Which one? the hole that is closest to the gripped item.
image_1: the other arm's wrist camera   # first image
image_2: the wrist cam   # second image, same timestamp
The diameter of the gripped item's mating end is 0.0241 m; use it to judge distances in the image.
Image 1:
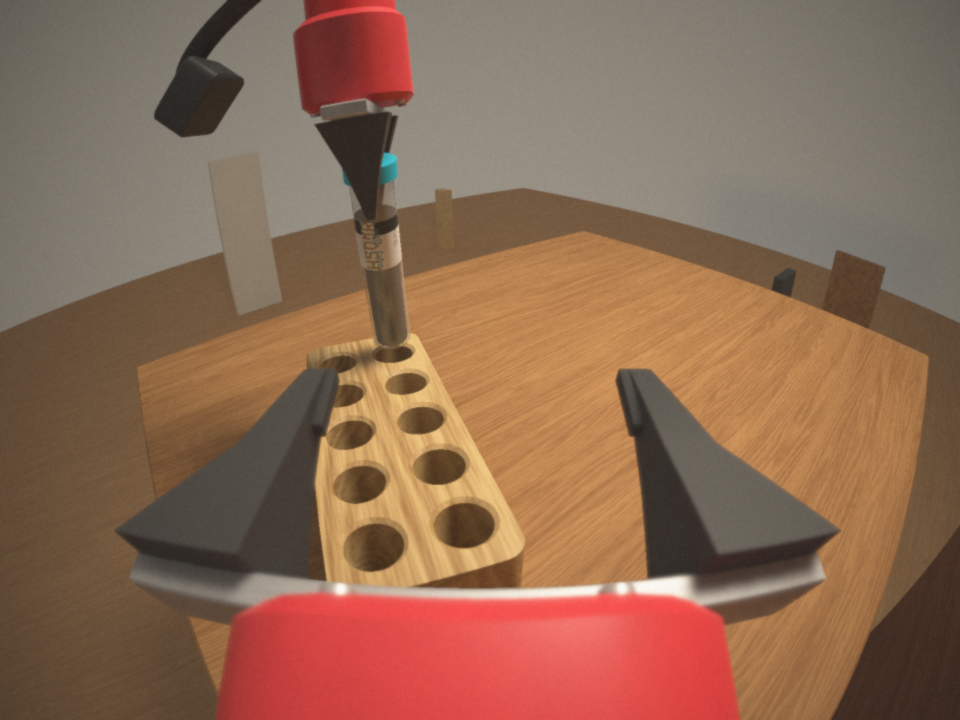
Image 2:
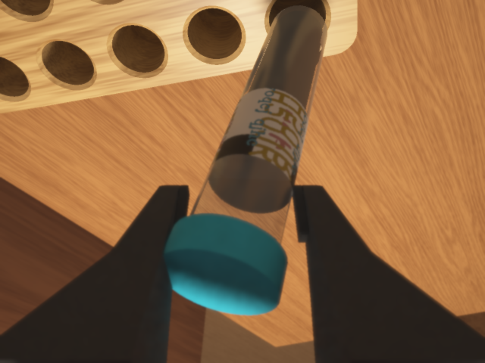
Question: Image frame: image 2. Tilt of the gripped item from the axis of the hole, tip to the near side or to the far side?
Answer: Far side

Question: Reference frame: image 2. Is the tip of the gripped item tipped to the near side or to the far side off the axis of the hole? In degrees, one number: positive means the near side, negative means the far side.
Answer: -3

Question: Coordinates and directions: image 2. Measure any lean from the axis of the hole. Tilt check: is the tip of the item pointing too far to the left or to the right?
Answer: right

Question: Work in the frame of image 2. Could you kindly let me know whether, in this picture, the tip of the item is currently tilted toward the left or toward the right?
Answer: The tip is tilted toward the right.
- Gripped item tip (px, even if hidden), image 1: (392, 338)
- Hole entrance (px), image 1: (393, 352)
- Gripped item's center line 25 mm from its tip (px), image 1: (387, 307)
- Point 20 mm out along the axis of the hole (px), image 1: (390, 324)
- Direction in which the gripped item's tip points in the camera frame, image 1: [0.00, 0.74, 0.67]
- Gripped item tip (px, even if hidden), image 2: (298, 32)
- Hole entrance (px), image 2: (297, 20)
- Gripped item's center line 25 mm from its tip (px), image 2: (288, 64)
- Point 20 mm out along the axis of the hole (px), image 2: (300, 44)
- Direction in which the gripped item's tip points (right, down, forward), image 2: [0.25, -0.72, 0.65]
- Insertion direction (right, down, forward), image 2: [0.04, -0.75, 0.66]
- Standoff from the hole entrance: 10 mm
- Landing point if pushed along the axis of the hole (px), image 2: (297, 21)
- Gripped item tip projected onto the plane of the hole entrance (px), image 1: (394, 352)
